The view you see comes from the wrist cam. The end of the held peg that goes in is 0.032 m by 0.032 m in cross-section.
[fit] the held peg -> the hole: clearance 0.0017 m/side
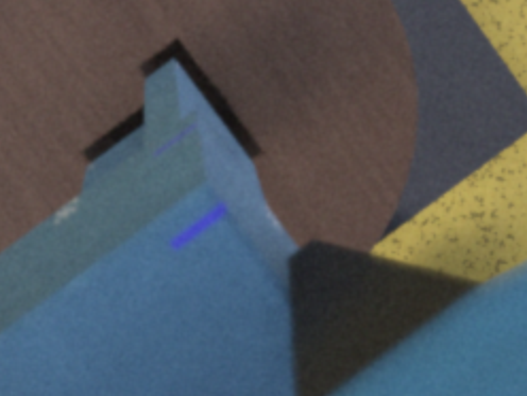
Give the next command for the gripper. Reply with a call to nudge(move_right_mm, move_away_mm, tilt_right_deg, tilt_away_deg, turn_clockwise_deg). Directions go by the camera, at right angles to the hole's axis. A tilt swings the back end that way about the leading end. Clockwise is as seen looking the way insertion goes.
nudge(0.9, -0.6, 0, 0, 0)
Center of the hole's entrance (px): (163, 138)
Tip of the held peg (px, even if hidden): (159, 149)
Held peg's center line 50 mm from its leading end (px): (162, 235)
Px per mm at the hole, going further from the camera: 4.0
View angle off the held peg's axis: 18 deg
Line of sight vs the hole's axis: 17 deg
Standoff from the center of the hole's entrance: 6.6 mm
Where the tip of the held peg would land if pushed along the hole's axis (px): (159, 141)
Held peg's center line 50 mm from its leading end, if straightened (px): (163, 235)
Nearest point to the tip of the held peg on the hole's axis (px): (163, 147)
